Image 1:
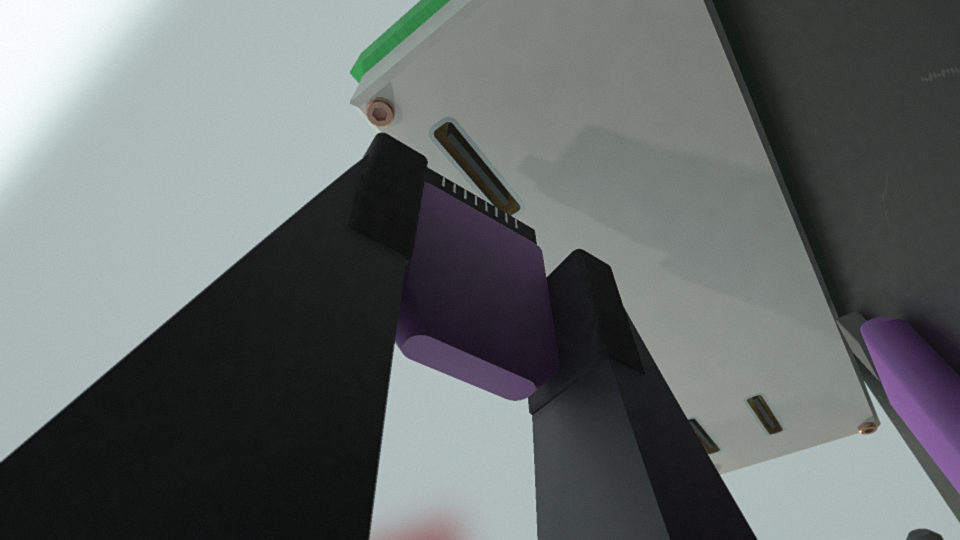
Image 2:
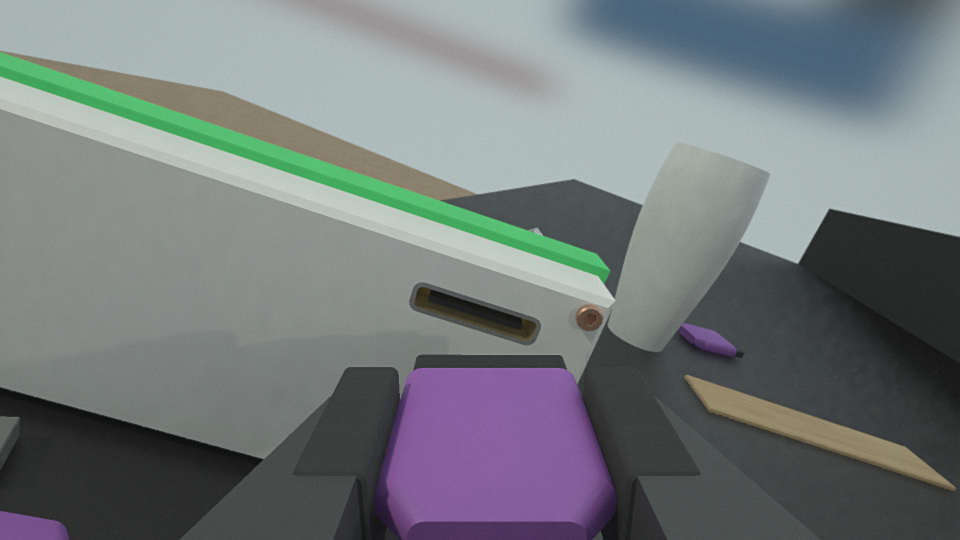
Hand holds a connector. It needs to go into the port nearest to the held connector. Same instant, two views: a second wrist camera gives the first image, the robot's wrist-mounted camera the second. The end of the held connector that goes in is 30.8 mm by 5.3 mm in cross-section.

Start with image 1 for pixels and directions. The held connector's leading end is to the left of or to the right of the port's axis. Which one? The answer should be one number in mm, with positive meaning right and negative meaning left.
-1.2

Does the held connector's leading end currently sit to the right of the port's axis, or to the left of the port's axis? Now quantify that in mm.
Left, 1.2 mm

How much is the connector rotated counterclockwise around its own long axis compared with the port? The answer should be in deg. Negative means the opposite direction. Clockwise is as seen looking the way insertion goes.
19

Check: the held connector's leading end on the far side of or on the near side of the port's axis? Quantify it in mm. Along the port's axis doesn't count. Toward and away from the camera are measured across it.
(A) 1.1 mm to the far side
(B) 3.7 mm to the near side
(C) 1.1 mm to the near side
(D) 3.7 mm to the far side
B

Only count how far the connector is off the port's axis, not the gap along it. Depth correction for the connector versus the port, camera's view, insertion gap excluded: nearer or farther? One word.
farther
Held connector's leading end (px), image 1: (474, 206)
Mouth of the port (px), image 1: (479, 172)
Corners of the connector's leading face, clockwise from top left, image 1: (418, 161), (537, 230), (523, 245), (405, 180)
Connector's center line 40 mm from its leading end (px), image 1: (471, 348)
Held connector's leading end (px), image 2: (489, 365)
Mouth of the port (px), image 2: (475, 314)
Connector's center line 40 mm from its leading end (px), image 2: (495, 514)
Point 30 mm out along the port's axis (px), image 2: (474, 376)
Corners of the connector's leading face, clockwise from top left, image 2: (415, 354), (563, 354), (562, 376), (416, 376)
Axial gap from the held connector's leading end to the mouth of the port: 21.3 mm
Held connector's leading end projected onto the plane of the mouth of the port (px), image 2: (487, 323)
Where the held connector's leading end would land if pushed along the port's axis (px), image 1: (474, 159)

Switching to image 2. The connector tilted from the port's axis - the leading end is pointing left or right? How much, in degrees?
0°

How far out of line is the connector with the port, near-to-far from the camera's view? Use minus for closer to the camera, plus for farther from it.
+2.5 mm
